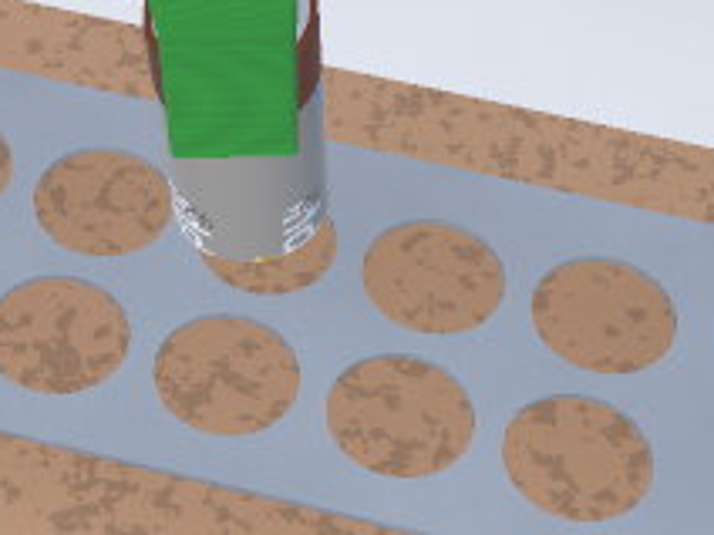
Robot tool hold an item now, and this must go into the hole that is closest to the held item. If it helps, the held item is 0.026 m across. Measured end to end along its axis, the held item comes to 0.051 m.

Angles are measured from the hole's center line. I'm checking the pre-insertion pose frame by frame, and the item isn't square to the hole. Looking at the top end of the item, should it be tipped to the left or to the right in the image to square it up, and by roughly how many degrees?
To the right, about 7°
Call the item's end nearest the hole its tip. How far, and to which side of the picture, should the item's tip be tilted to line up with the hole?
7° to the left
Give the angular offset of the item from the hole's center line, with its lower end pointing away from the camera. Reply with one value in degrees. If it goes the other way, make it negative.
+5
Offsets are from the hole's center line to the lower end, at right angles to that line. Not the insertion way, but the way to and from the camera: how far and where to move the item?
6.7 mm closer to the camera
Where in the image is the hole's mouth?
(226, 373)
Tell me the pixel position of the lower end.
(250, 197)
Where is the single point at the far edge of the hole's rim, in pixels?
(233, 313)
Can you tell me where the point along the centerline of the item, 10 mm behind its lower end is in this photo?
(247, 163)
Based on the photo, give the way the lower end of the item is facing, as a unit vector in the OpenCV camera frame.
[0.13, 0.49, 0.86]
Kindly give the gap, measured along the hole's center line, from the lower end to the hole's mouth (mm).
43.2 mm
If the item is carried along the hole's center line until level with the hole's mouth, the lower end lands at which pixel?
(233, 343)
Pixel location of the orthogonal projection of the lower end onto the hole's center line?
(243, 228)
